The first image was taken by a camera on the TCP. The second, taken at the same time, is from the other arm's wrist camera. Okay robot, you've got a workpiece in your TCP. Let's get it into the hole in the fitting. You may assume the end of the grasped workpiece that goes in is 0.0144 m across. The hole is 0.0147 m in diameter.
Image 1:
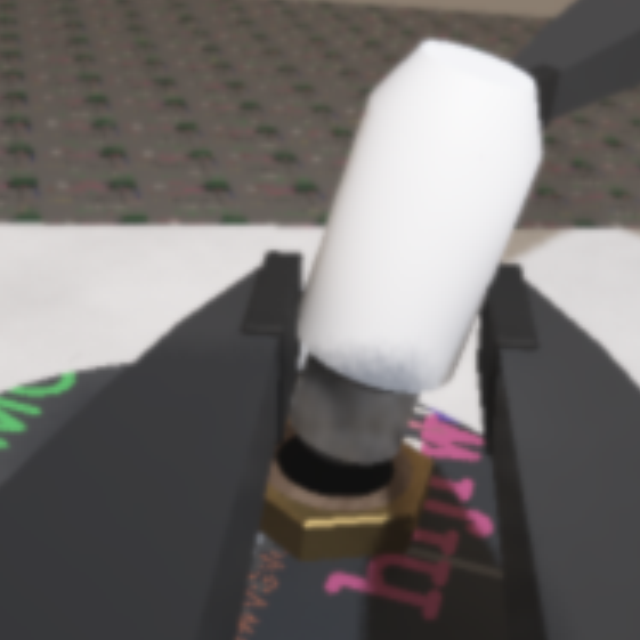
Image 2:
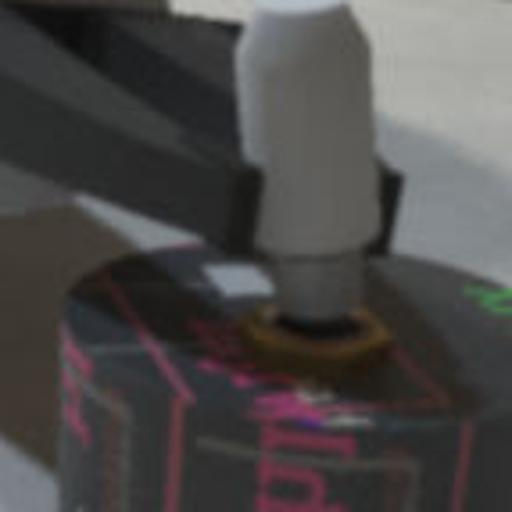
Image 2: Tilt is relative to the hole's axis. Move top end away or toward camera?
away

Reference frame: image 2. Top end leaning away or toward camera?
toward

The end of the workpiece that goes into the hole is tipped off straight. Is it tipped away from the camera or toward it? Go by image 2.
away

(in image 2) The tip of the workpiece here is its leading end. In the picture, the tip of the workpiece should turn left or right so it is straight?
left
